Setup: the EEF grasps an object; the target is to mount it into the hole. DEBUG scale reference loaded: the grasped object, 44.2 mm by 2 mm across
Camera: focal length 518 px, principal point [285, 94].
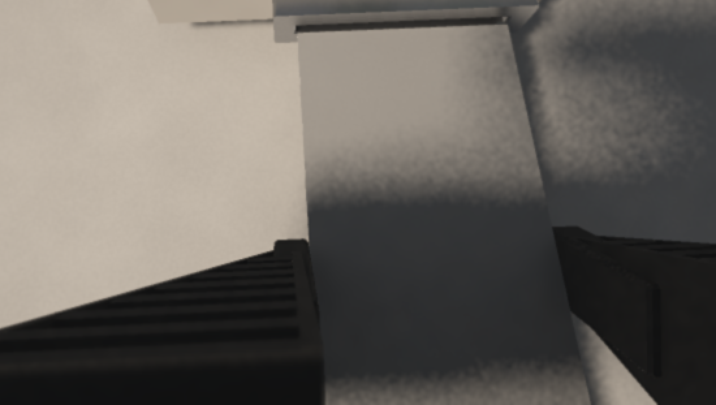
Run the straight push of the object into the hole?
Yes. It's lined up and straight, so guide it straight in.

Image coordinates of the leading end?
[401, 30]

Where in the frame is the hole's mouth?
[401, 25]

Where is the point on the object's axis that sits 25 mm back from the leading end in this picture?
[417, 144]

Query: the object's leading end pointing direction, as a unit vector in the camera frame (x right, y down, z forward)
[-0.04, -0.93, 0.36]

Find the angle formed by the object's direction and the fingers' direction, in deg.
67

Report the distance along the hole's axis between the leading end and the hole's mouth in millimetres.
1 mm

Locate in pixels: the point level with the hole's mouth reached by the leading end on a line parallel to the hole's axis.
[400, 25]

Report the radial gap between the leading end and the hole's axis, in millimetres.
0
